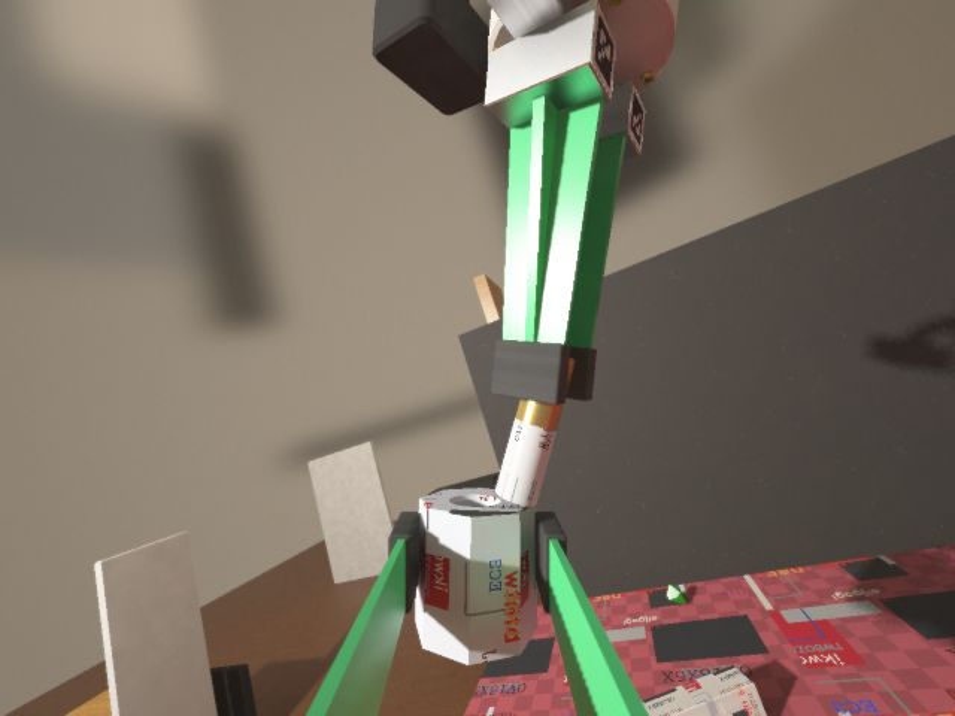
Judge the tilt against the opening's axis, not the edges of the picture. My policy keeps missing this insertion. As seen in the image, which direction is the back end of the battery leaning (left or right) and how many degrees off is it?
Right, 15 degrees

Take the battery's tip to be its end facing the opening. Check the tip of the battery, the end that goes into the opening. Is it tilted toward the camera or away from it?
Away from it

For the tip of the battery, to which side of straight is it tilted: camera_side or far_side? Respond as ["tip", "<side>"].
["tip", "far_side"]

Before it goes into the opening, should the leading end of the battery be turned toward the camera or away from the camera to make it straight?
toward

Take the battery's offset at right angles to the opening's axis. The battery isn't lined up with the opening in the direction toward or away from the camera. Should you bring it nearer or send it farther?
Farther

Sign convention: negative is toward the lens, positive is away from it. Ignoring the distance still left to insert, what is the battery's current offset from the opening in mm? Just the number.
-9

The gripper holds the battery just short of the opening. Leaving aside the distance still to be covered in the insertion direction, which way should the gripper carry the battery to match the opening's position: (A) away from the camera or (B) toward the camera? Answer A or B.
A

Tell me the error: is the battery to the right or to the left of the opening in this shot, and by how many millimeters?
To the right, 14 millimeters

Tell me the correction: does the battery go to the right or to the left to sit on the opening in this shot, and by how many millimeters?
To the left, 14 millimeters

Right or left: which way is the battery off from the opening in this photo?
It's off to the right.
